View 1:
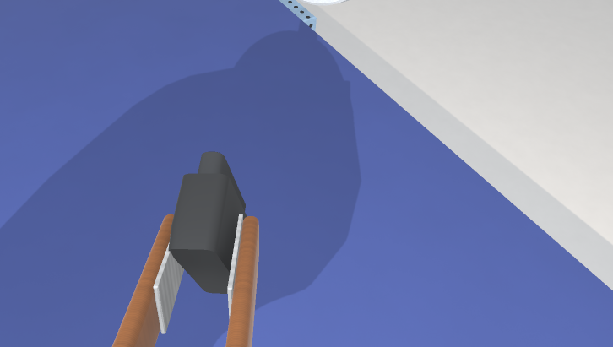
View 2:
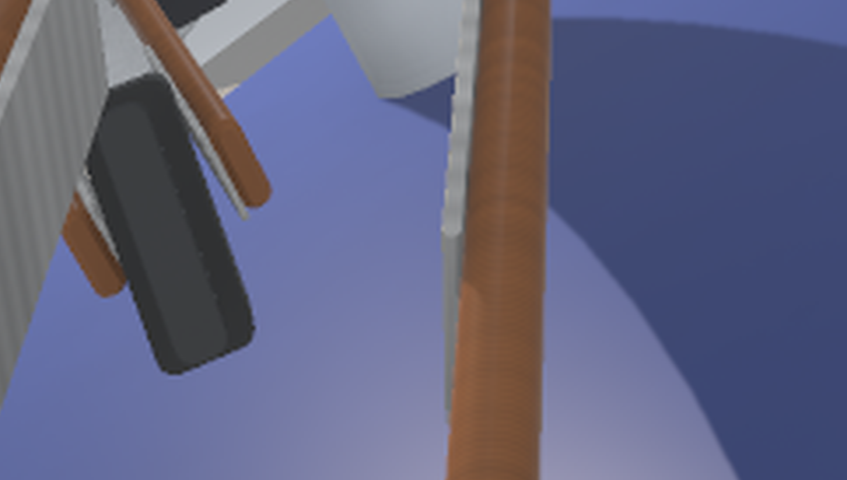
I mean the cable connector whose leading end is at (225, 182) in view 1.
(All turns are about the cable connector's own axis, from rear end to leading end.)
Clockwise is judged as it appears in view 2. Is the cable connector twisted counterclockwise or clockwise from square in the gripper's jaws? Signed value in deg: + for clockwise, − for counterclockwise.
9
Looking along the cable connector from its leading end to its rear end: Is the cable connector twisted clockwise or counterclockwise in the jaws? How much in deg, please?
clockwise, 9°
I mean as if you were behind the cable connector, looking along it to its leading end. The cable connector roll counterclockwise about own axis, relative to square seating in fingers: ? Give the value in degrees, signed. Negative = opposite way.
9
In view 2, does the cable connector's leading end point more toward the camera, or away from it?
toward
